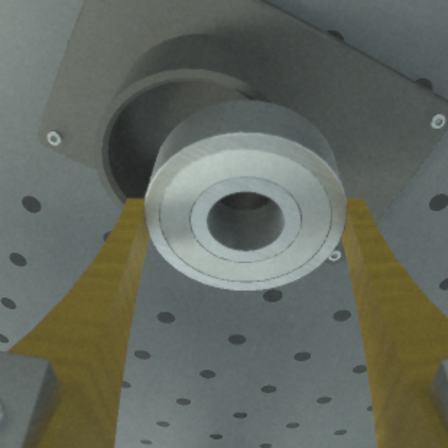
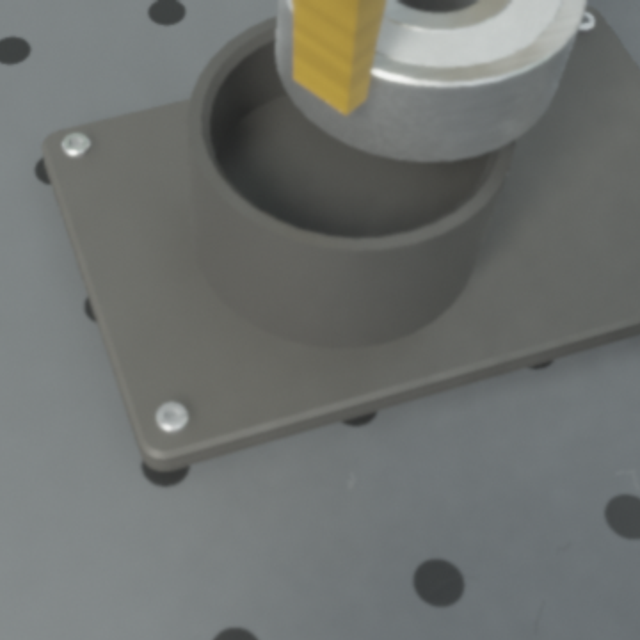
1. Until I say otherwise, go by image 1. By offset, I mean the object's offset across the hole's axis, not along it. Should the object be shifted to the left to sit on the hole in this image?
Yes
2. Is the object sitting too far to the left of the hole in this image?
No
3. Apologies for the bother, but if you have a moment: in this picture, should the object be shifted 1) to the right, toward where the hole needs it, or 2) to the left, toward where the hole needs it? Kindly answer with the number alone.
2
